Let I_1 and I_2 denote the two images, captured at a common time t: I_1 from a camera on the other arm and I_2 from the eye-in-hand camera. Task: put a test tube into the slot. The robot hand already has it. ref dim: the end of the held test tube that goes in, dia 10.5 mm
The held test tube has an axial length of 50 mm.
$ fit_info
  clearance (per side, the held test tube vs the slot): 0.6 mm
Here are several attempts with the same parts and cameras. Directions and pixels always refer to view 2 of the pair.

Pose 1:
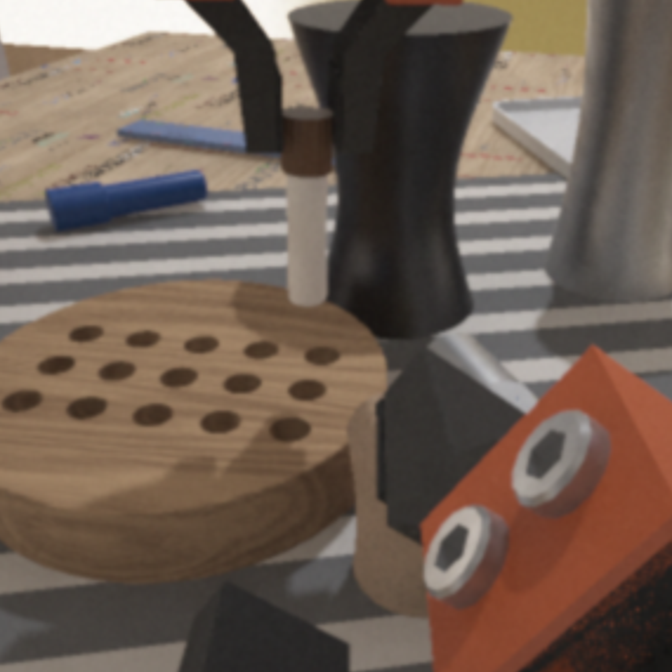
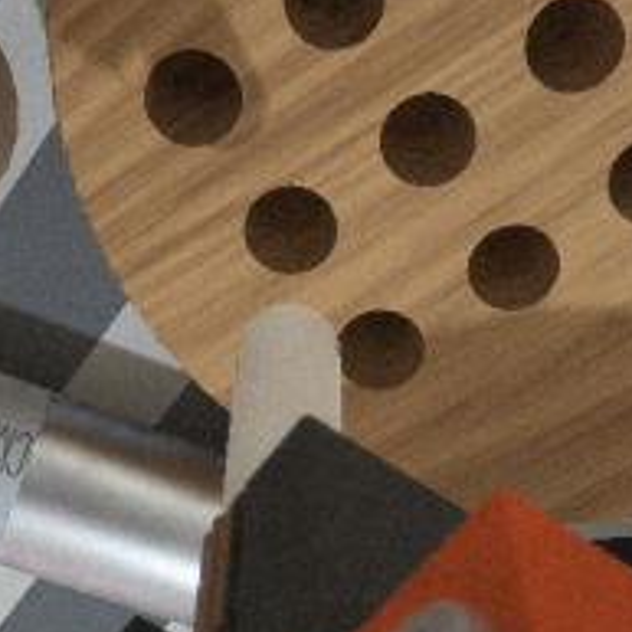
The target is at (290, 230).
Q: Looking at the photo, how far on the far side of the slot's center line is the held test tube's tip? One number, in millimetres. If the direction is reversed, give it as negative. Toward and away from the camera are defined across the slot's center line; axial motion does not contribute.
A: 1.4
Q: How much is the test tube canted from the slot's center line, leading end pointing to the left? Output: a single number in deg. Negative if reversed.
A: -1
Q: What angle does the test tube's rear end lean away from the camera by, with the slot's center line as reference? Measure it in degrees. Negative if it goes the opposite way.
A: 2
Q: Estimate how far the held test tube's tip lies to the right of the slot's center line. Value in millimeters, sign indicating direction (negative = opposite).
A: -0.2

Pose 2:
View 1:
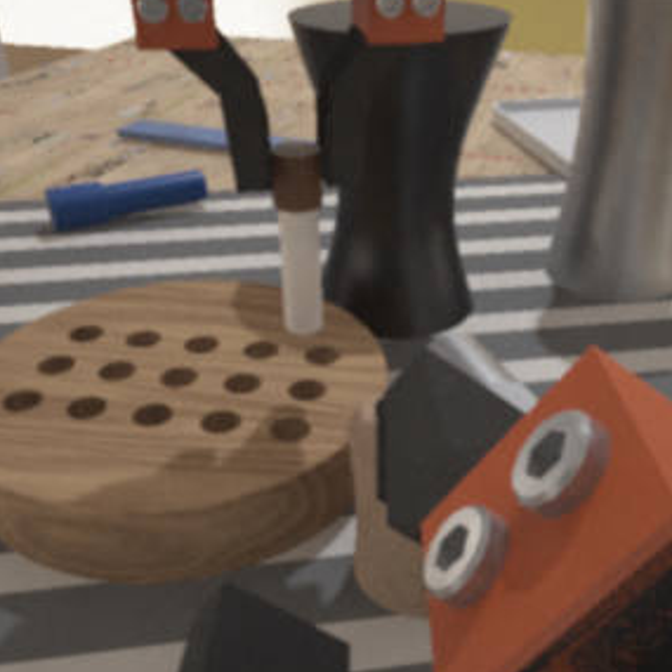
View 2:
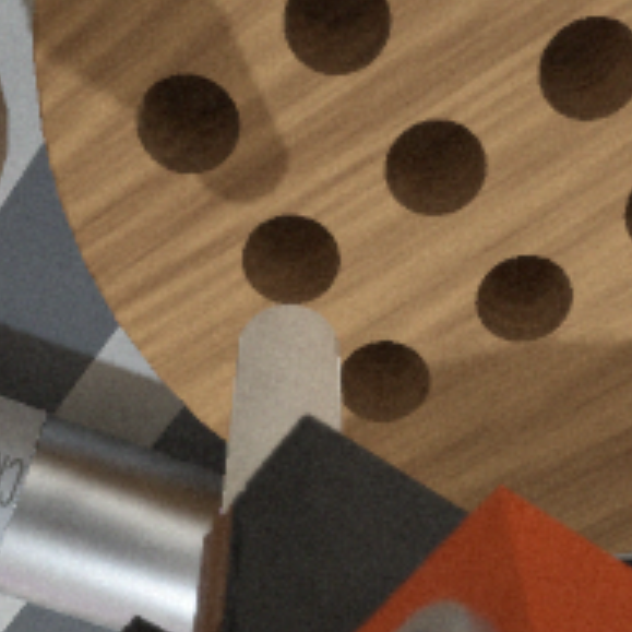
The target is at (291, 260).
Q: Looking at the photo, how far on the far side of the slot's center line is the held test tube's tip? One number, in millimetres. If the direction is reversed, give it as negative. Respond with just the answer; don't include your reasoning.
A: 0.0
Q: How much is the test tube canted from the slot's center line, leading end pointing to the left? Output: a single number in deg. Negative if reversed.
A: 0
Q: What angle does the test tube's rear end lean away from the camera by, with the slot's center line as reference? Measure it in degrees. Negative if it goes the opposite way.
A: 0
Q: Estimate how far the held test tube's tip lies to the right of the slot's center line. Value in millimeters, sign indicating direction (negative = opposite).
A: 0.0

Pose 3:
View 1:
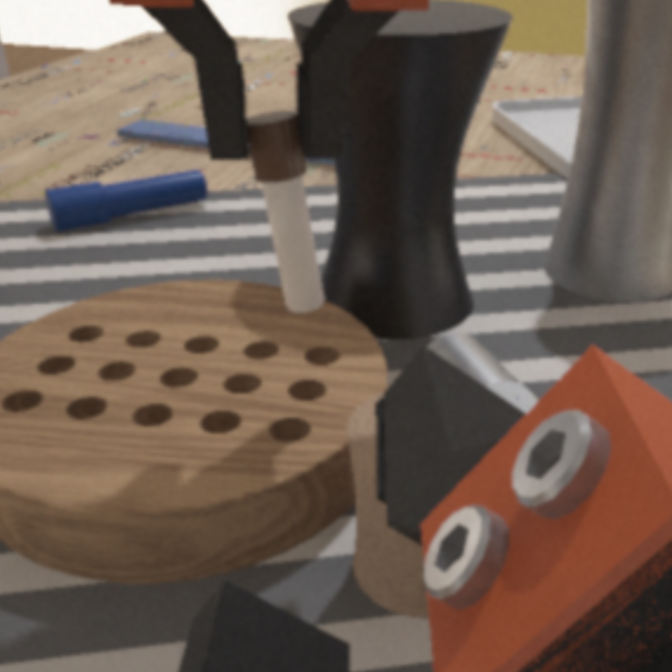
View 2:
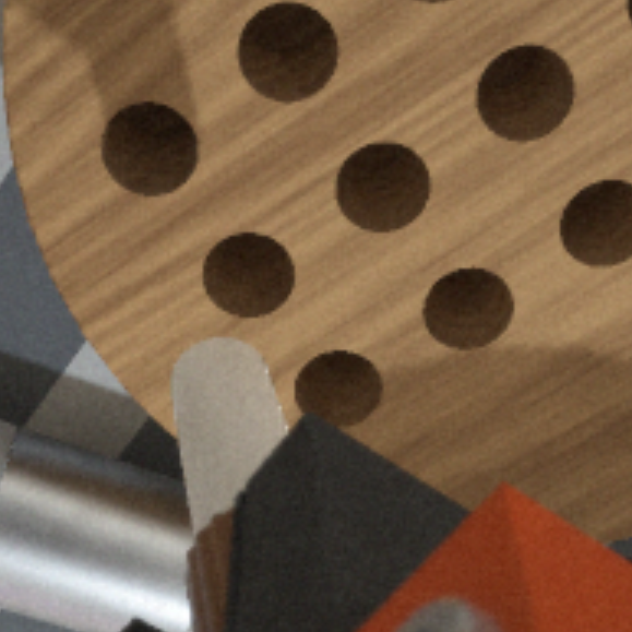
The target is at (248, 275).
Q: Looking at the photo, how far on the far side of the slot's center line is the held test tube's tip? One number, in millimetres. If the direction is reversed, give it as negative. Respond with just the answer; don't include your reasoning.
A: -1.4
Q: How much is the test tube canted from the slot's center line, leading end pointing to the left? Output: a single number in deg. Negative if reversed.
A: 7
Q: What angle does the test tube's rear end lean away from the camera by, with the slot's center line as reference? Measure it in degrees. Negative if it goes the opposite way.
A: -4
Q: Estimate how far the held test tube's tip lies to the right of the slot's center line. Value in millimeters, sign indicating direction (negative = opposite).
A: -3.0

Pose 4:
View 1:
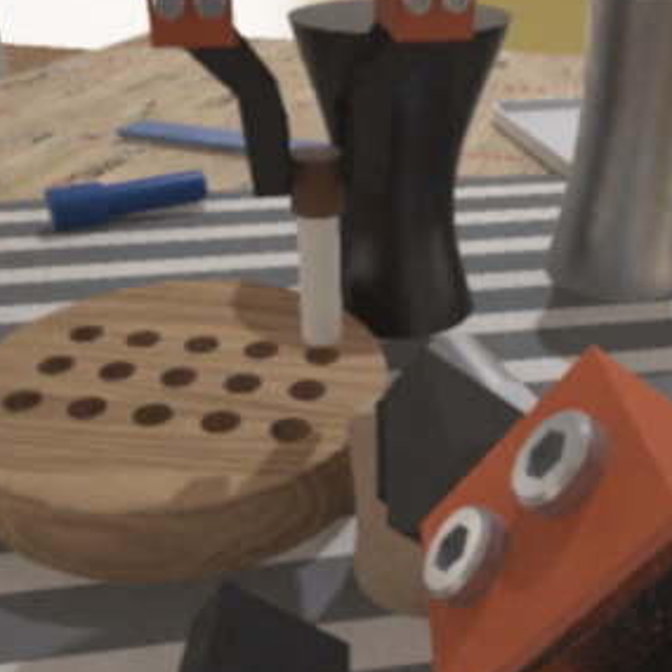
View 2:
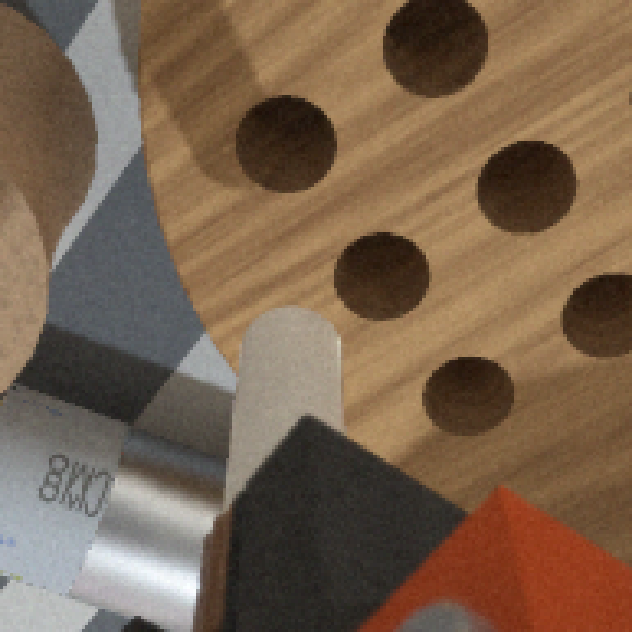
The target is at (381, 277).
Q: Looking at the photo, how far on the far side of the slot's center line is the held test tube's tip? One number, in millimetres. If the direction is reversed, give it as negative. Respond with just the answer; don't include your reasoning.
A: -3.2
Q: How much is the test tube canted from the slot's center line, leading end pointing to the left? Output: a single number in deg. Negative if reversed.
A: 0
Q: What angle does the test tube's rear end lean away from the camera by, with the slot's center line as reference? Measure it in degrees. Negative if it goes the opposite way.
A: 0
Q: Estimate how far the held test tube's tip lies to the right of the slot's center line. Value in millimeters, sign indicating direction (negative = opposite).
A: -10.3
